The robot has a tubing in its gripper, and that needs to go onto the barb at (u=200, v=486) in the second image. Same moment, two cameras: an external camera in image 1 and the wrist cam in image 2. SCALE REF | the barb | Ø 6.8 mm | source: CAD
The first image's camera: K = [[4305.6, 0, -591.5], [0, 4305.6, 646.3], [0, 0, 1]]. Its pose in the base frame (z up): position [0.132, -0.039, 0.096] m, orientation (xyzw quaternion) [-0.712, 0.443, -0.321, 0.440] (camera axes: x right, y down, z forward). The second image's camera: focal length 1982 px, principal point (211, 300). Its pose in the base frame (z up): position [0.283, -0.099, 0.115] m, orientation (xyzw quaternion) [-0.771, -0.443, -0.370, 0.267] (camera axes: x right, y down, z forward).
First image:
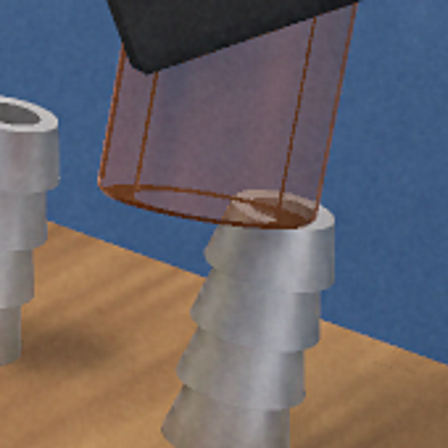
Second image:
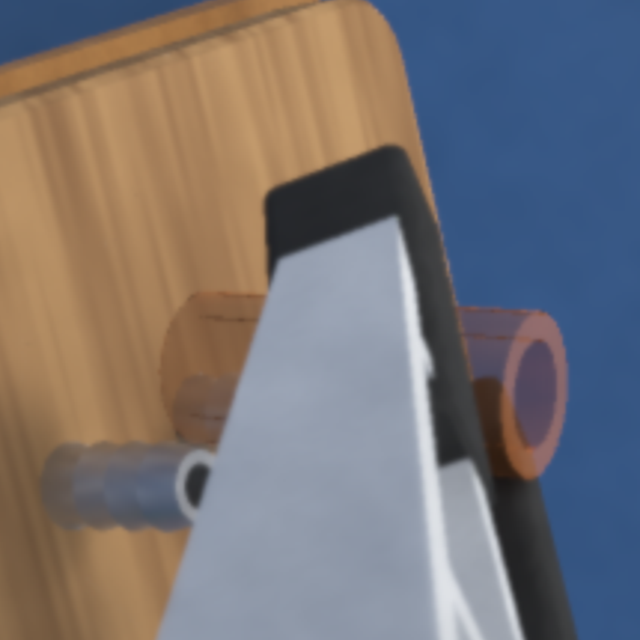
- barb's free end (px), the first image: (283, 209)
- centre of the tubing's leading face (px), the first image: (205, 206)
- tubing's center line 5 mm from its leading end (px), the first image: (224, 105)
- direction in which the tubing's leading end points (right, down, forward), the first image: [-0.13, 0.95, 0.27]
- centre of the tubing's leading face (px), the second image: (199, 366)
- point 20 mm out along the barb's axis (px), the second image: (430, 487)
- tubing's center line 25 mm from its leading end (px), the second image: (528, 394)
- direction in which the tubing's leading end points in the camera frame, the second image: [-0.85, -0.05, 0.53]
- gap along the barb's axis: 2.0 mm
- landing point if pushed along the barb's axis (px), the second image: (178, 367)
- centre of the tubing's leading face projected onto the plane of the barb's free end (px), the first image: (196, 244)
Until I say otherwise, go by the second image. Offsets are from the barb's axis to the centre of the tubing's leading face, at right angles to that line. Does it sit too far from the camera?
No.
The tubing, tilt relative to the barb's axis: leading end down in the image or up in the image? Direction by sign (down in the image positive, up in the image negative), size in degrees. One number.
-6
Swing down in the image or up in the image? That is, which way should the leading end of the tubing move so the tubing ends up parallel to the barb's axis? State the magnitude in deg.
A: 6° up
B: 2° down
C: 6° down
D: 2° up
C
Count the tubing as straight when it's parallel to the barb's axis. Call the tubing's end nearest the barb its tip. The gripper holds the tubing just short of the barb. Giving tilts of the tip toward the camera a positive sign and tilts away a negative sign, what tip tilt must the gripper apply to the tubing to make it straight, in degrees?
-9°
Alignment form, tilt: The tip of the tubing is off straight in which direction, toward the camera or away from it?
The tip is off straight by 9° toward the camera.
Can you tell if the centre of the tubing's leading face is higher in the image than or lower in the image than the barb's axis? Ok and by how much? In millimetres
higher, 8.5 mm
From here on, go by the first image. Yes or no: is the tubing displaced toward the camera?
Yes
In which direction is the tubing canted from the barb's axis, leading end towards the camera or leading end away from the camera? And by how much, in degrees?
towards, 11°
